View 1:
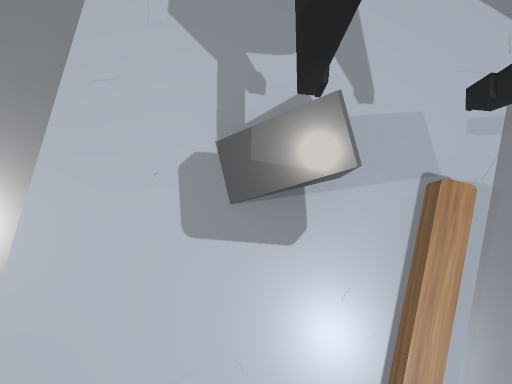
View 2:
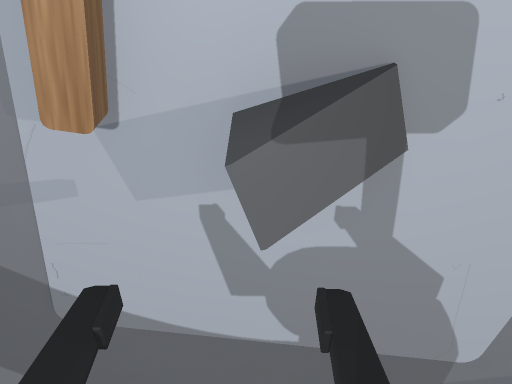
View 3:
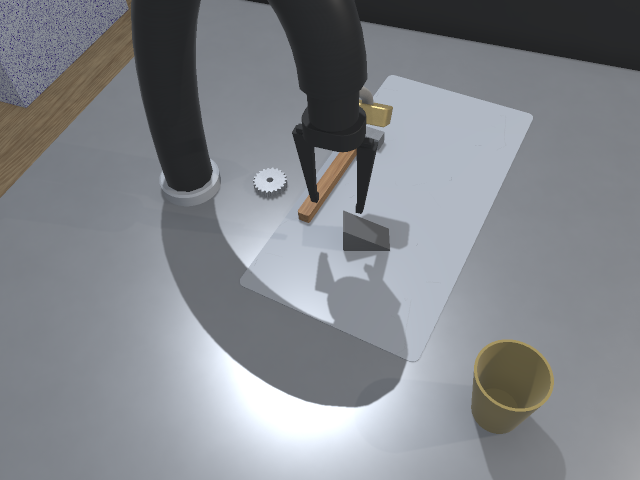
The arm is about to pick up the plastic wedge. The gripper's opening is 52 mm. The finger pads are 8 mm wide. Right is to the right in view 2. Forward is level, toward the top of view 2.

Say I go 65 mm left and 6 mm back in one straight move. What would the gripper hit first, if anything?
Nothing
